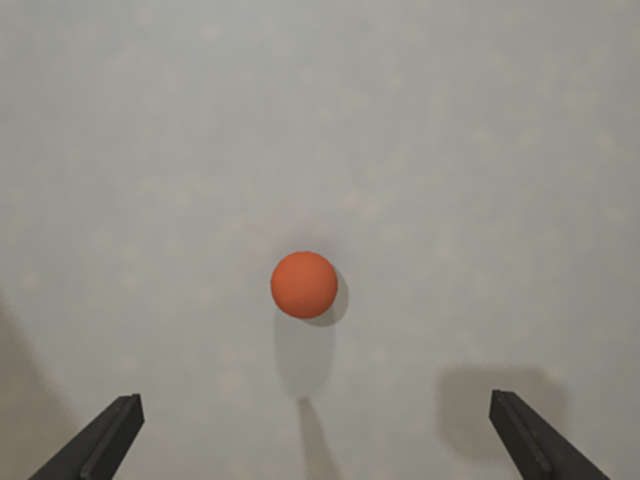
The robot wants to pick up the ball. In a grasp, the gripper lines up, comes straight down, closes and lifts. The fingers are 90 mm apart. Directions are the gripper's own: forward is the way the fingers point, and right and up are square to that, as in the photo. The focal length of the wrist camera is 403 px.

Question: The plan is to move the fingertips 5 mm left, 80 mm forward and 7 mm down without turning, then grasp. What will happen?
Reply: The fingers miss it, and close on air.

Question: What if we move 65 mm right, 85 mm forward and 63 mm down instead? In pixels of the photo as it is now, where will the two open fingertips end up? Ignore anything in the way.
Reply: (359, 392) and (536, 390)

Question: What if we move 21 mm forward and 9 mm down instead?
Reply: (175, 384) and (459, 381)
